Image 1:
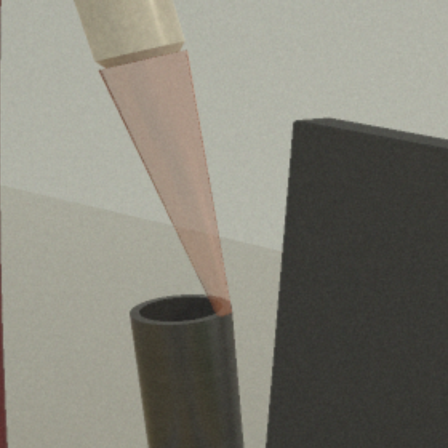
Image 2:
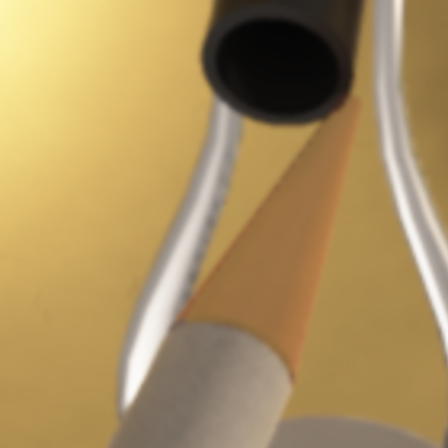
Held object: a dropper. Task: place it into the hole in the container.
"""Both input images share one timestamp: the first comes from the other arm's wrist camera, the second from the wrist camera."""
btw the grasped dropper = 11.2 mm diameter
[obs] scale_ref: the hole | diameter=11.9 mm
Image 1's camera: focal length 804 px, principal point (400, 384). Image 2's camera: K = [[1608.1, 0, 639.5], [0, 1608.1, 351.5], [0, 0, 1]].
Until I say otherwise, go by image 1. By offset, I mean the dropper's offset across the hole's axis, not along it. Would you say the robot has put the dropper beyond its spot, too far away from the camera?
No
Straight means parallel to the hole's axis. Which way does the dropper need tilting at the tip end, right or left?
Left
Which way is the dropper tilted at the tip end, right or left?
Right
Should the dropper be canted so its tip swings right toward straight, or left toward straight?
Left
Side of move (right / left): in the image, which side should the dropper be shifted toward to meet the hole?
Left
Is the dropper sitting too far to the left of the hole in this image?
No
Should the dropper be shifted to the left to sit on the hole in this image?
Yes
